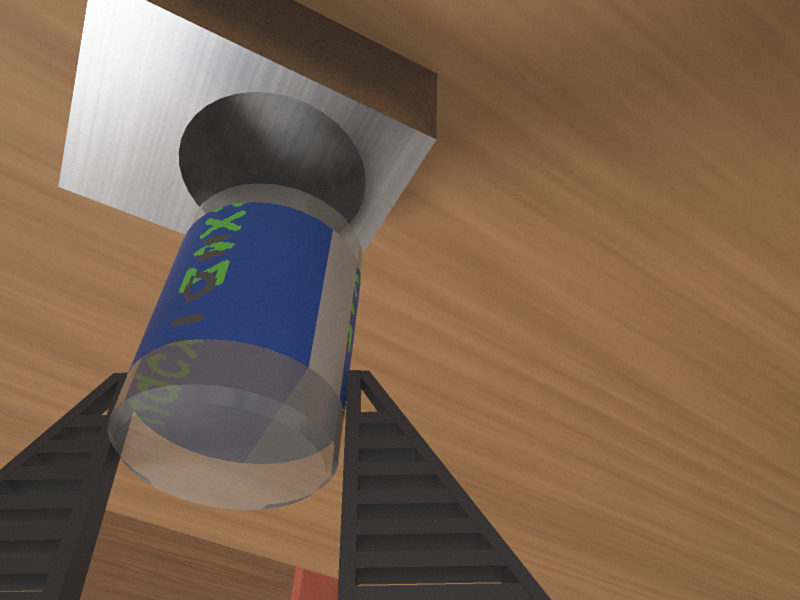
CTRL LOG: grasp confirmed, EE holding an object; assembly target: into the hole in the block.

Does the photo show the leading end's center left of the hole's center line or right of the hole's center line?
Right
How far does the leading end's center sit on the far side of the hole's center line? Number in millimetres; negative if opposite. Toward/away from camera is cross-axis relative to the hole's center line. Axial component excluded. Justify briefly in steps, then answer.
Leading end at (277, 248), hole at (273, 177)
Gap along the axis ≈ 10.7 mm
Pushed straight in, it lands at (285, 218)
Its miss has a component of 36.2 px farther from the camera
Scale that way ≈ 3.3 px/mm
Offset = 36.2 / 3.3 = 11.0 mm
=> 11.0
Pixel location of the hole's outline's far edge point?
(256, 242)
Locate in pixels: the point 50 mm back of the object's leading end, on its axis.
(229, 436)
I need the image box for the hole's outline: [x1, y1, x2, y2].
[179, 92, 365, 246]
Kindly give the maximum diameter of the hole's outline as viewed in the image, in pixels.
192 px
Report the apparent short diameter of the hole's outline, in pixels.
148 px
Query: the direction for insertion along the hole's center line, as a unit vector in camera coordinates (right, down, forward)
[0.05, -0.72, 0.69]
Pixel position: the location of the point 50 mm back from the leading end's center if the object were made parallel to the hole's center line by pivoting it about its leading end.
(228, 436)
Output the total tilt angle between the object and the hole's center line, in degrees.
0°
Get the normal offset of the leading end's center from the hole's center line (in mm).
12.2 mm
